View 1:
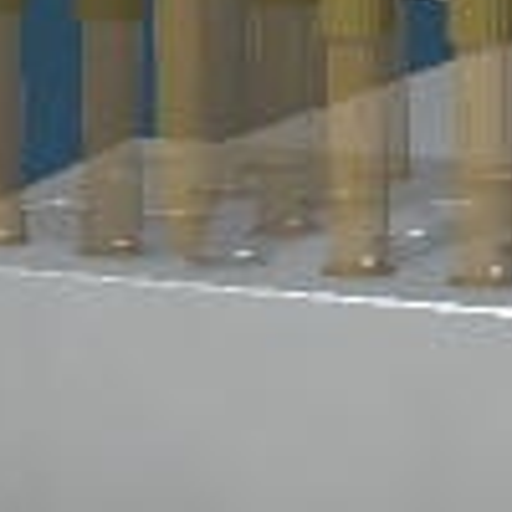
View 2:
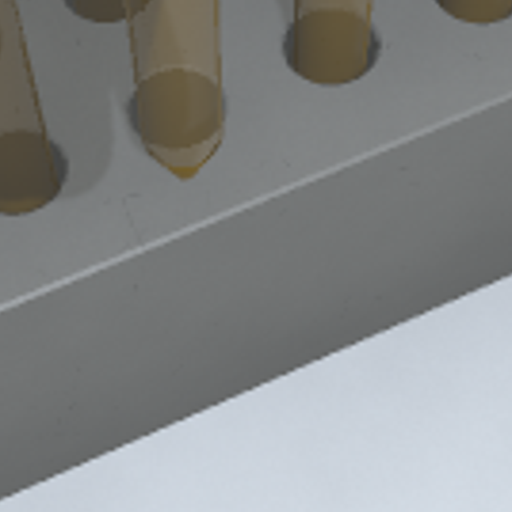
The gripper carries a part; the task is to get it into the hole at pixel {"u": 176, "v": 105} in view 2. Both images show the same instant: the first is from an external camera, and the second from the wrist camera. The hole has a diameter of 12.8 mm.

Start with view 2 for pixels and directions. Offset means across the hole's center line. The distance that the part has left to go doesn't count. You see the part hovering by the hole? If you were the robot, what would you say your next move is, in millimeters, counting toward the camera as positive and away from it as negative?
-12.0 mm
